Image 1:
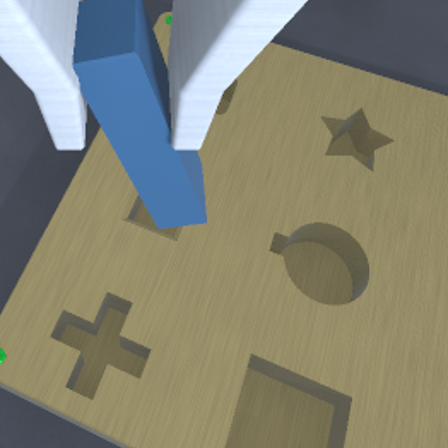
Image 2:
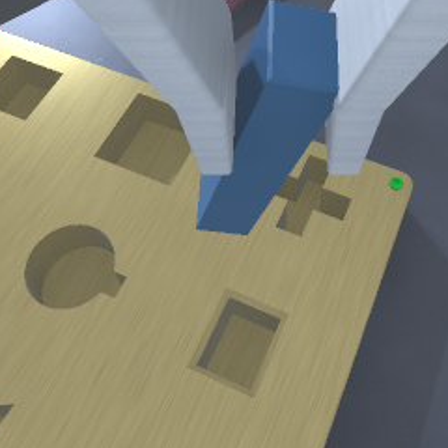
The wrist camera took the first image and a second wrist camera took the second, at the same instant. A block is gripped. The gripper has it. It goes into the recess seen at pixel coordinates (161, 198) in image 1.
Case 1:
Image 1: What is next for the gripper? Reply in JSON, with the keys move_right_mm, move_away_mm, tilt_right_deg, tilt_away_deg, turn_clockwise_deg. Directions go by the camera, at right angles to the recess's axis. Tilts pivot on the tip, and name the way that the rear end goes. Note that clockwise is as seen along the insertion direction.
{"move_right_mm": -5.6, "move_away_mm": 19.5, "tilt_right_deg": 17, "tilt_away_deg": -1, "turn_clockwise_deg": 23}
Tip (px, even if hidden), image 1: (181, 197)
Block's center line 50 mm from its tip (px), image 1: (125, 73)
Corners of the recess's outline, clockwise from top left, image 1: (150, 165), (194, 181), (173, 234), (127, 216)
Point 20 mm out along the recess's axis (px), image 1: (164, 170)
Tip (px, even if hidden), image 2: (223, 200)
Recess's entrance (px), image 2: (239, 339)
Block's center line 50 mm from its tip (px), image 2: (282, 88)
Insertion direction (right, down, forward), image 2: [0.00, 0.58, 0.81]
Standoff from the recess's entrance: 0.044 m
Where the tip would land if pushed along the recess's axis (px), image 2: (234, 270)
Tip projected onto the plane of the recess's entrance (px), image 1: (171, 257)
